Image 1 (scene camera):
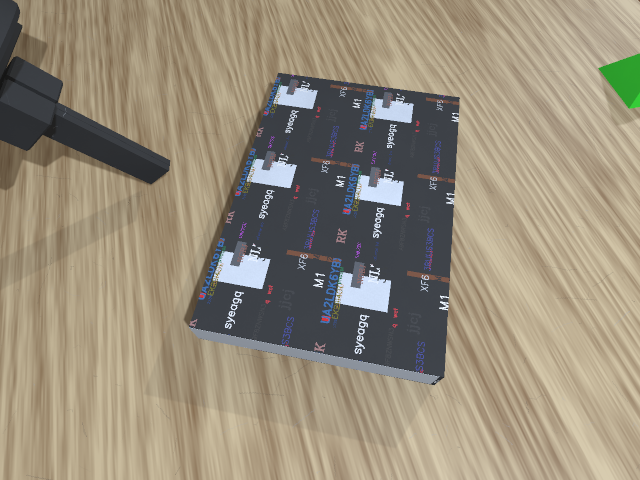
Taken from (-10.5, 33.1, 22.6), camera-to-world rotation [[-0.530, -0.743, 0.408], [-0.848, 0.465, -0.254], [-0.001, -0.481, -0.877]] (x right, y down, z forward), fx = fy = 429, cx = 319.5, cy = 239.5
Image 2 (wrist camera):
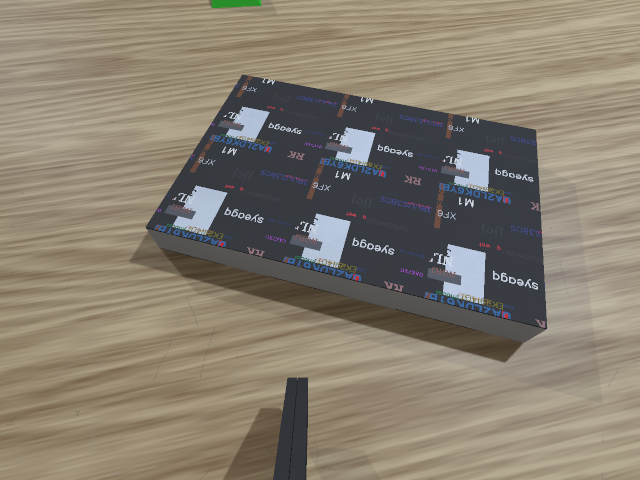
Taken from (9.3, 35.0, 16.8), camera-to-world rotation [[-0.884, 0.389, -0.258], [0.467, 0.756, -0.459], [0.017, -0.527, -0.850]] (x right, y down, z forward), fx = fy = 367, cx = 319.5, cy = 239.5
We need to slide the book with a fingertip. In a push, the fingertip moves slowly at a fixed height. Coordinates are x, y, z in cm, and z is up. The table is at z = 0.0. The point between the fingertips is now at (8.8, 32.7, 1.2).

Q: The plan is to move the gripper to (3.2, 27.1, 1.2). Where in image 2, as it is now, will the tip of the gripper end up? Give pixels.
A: (348, 237)

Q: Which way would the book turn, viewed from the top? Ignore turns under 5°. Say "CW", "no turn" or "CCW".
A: no turn
